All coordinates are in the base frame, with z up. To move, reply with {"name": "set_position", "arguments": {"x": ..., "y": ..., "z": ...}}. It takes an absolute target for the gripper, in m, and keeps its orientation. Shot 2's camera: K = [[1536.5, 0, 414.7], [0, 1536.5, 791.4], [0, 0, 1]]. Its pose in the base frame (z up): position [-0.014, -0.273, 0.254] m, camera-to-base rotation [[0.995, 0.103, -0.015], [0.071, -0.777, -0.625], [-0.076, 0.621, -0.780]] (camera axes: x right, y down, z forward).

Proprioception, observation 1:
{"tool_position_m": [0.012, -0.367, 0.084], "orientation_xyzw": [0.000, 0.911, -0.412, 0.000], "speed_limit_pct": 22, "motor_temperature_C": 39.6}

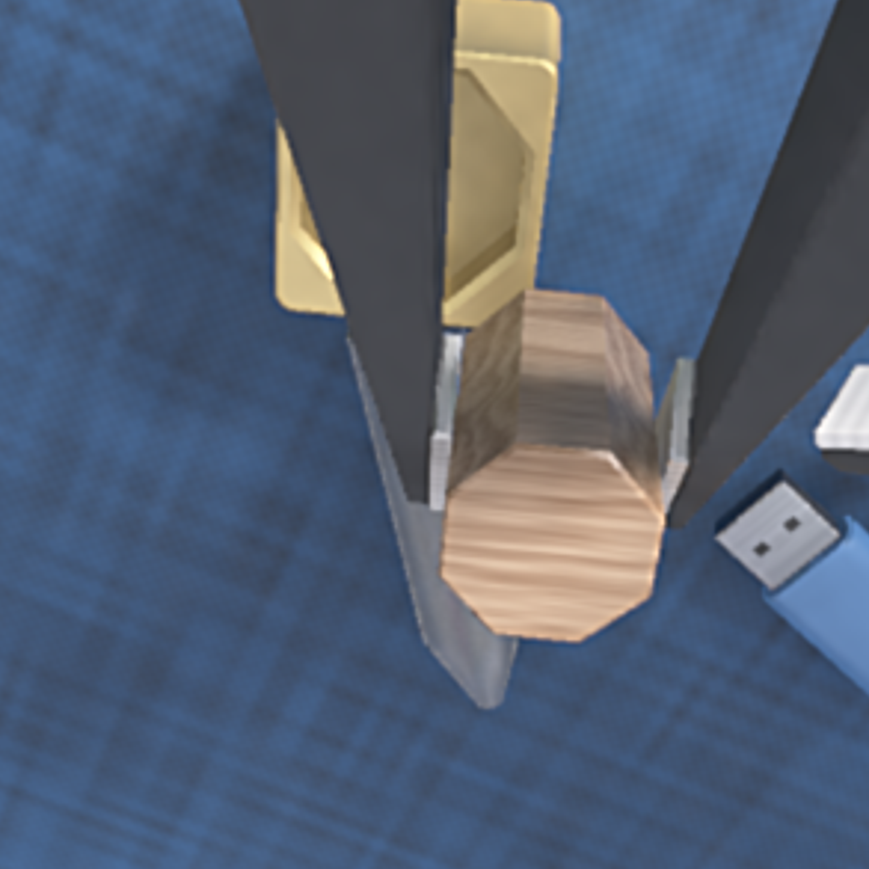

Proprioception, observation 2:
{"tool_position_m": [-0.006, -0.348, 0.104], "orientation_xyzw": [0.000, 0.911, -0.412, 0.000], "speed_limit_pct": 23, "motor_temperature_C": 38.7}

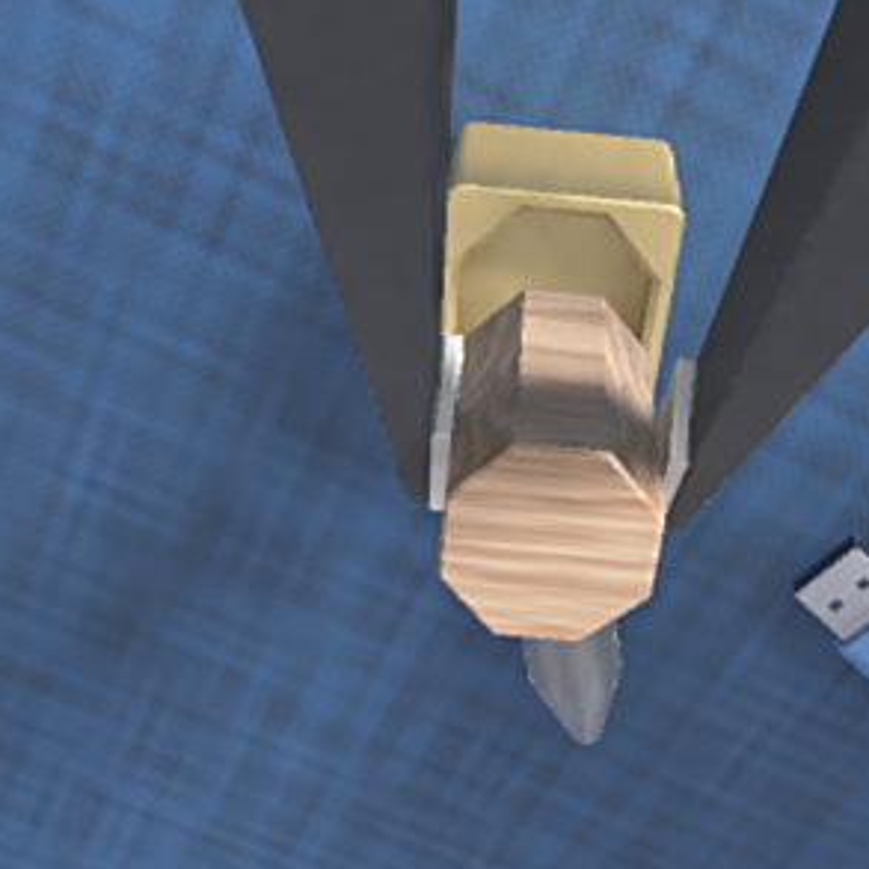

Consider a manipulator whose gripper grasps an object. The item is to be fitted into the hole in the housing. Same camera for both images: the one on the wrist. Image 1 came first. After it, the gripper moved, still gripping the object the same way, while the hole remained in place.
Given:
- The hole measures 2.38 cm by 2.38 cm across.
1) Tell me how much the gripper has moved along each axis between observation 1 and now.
[-0.018, 0.019, 0.020]
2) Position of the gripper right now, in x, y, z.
[-0.006, -0.348, 0.104]
